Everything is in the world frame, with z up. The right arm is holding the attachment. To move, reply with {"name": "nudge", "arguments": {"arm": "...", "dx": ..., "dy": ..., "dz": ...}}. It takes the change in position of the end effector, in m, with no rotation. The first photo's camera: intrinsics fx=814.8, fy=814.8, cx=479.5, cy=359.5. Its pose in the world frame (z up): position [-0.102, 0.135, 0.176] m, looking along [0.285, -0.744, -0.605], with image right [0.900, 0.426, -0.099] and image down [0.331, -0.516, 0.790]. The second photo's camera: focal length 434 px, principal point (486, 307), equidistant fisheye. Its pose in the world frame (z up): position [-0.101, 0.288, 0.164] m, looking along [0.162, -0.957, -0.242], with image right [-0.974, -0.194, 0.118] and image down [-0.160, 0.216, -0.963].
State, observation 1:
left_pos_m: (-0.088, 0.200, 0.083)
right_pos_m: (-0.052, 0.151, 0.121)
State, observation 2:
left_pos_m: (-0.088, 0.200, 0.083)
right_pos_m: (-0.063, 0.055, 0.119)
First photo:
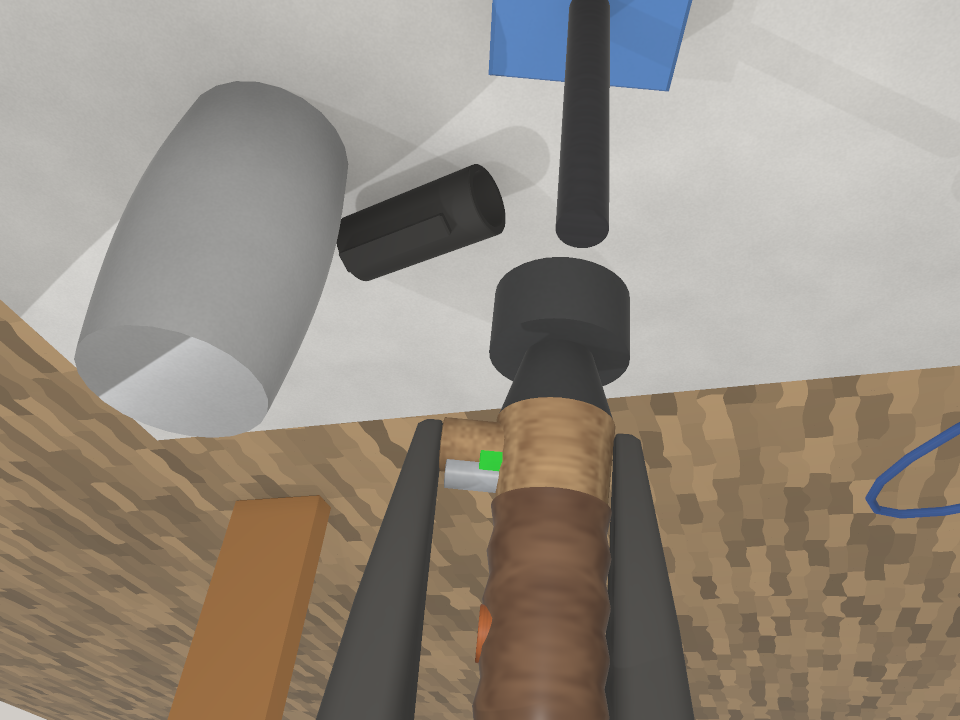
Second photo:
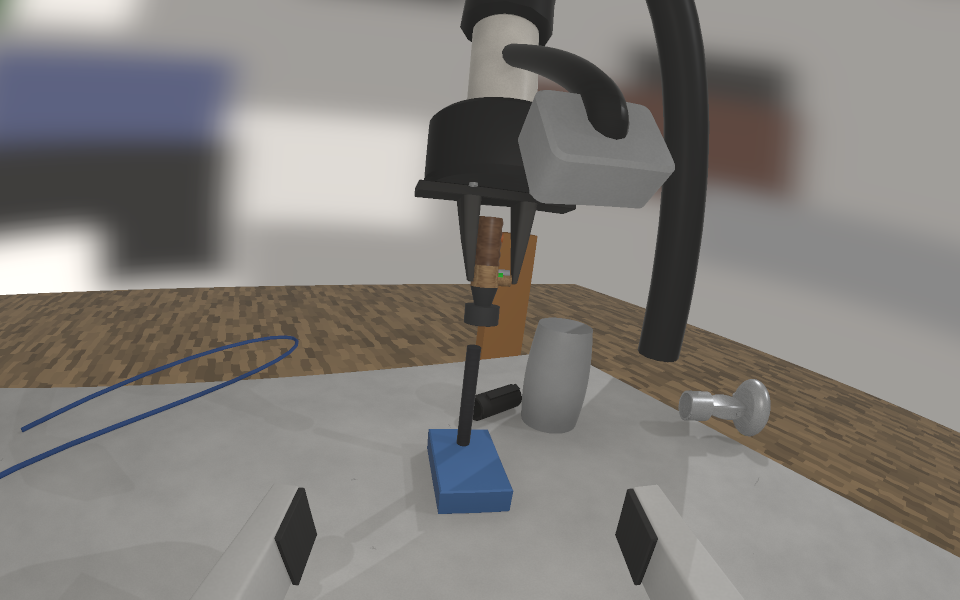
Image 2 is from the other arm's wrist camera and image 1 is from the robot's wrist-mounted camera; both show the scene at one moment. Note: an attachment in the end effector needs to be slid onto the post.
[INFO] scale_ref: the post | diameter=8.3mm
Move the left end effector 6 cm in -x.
{"name": "nudge", "arguments": {"arm": "left", "dx": -0.060, "dy": 0.000, "dz": 0.000}}
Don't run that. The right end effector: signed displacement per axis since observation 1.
(-0.011, -0.096, -0.002)
